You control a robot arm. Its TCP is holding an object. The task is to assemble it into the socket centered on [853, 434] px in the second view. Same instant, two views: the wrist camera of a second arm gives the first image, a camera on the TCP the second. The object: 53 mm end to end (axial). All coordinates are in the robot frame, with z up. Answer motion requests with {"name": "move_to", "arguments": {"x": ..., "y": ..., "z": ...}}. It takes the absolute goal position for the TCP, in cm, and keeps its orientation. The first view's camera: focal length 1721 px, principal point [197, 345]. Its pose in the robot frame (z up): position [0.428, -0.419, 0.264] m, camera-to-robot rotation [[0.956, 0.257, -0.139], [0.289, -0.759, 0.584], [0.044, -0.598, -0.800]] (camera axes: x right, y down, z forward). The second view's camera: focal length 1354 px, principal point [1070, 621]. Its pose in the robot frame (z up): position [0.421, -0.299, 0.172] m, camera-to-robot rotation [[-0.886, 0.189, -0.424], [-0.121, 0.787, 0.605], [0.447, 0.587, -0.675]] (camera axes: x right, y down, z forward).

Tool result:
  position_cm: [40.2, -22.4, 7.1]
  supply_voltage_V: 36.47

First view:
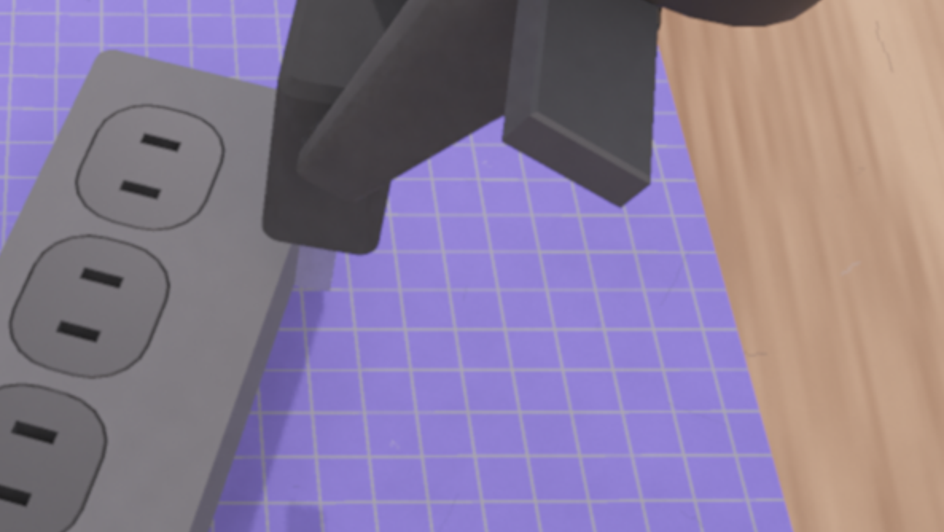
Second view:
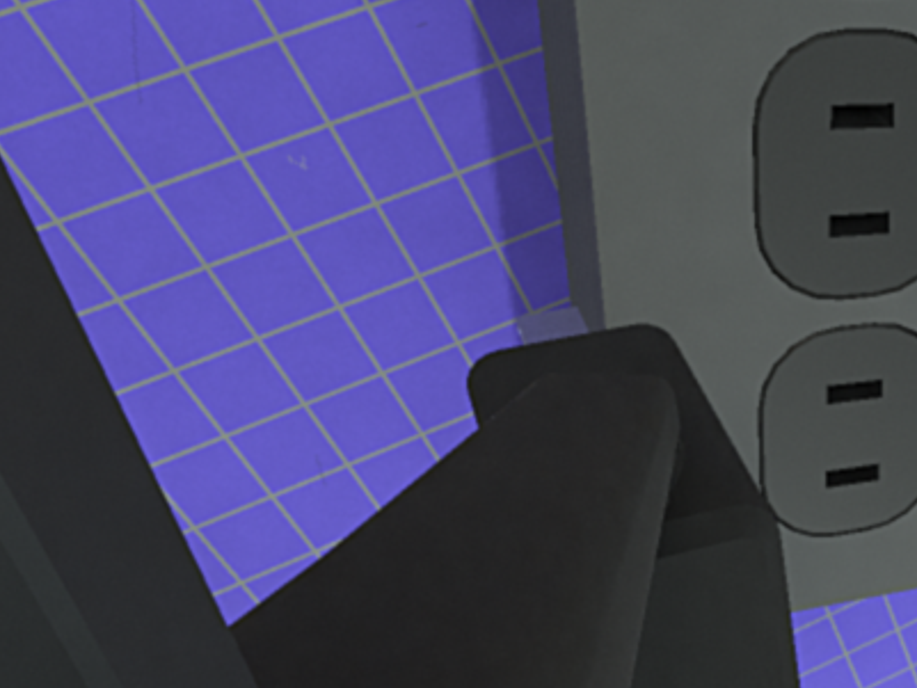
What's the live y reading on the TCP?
-22.4 cm

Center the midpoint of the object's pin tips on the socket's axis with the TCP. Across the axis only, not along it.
{"name": "move_to", "arguments": {"x": 36.6, "y": -20.7, "z": 7.1}}

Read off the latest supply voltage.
36.47 V
